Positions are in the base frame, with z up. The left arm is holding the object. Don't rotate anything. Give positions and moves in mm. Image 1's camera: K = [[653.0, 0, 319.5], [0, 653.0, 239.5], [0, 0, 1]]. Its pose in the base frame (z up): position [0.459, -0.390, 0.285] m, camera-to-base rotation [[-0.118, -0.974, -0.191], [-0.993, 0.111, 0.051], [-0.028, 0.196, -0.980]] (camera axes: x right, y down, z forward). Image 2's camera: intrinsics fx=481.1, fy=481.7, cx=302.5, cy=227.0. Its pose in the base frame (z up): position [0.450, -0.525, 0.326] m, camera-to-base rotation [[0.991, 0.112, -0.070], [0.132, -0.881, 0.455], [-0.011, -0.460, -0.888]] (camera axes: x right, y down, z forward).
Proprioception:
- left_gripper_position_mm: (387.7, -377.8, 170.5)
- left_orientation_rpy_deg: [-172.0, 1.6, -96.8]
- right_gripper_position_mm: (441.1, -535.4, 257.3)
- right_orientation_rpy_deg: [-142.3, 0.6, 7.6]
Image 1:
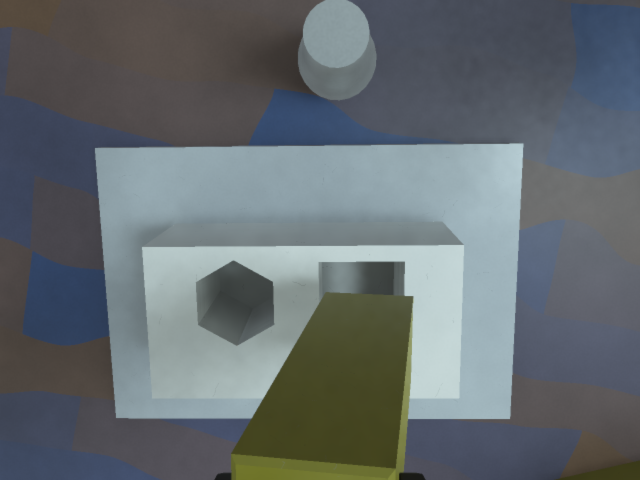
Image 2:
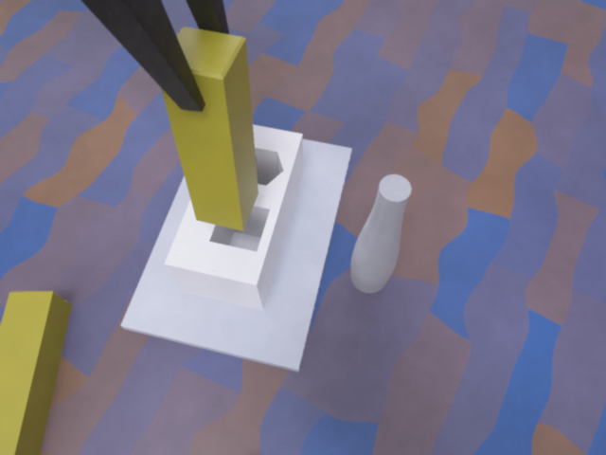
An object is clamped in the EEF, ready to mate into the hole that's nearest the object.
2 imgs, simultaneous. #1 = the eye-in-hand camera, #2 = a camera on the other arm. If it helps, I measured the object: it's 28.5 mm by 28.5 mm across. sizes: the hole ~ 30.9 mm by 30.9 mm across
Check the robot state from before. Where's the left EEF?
(387.7, -377.8, 170.5)
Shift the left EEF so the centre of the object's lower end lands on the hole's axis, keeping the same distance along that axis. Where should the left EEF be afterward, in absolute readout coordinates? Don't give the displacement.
(391.7, -376.6, 170.5)
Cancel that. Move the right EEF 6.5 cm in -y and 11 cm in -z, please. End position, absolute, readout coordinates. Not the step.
(441.1, -600.4, 147.3)
